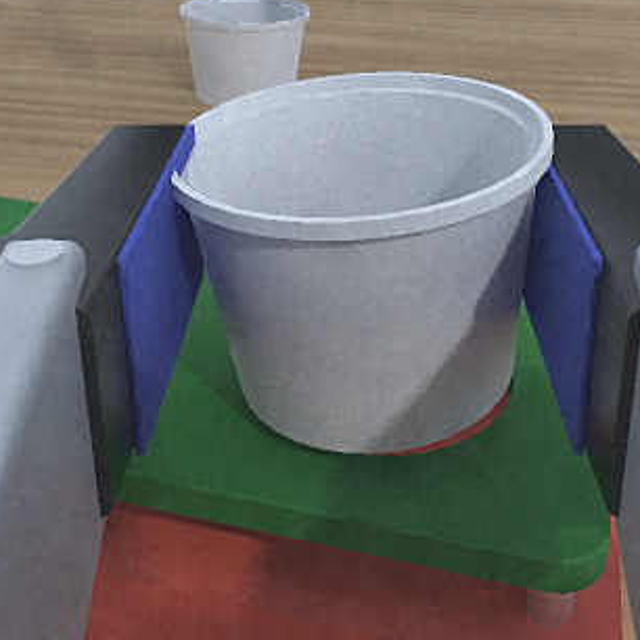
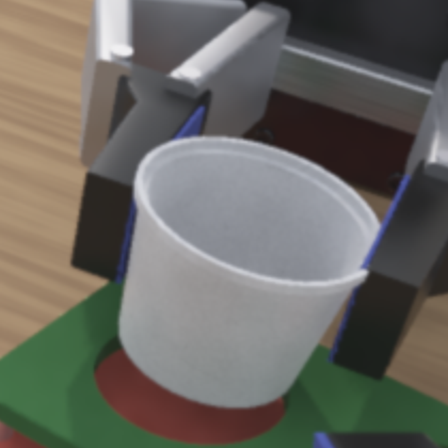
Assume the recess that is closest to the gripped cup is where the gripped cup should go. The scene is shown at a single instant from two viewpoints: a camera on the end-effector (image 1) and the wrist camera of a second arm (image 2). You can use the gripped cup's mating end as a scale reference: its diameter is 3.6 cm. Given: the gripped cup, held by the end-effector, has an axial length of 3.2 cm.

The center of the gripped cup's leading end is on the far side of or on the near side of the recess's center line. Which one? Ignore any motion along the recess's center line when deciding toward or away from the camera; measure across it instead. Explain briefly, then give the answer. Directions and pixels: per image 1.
Image 1: lower end at (376, 359), recess at (375, 361)
Image 2: lower end at (207, 345), recess at (191, 380)
Let g be the gap along the axis, d the offset away from image 1's camera, and s the offset to the right in image 1
s ≈ 0.0 mm
In image 1 it looks 0.3 mm out along the axis: 0.82 g + 0.58 d = 0.3
In image 2 it looks 7.3 mm out along the axis: 0.8 g - 0.58 d + 0.15 s = 7.3
Solving: g = 4.7 mm, d = -6.1 mm
Answer: Near side
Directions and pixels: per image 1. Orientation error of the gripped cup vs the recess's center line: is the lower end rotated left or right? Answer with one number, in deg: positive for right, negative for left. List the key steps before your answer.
Lower end at (376, 359)
30 mm back along its center line: (359, 151)
If it were straight, that would be at (389, 150)
The difference has a component of 29.8 px left
At about 8.29 px/mm, that's 29.8 / 8.29 = 3.6 mm
Its top leans asin(3.6 / 30) = 7° that way, so its lower end points right
Answer: 7
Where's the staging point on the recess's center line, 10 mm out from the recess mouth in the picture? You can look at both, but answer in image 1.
(379, 299)
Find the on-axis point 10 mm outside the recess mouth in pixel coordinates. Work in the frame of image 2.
(200, 338)
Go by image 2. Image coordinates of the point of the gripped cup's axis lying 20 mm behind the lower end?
(239, 262)
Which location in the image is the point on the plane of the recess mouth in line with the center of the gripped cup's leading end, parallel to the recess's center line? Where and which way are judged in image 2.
(203, 364)
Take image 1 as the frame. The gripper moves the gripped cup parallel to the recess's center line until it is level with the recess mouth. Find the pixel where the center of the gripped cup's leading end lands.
(374, 388)
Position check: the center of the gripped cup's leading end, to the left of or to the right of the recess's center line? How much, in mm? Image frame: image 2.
1.6 mm right
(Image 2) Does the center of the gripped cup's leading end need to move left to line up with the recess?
Yes
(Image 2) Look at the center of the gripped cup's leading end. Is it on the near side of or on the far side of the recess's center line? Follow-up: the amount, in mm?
6.0 mm to the far side
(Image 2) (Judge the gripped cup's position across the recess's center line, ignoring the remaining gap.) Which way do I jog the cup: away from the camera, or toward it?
toward
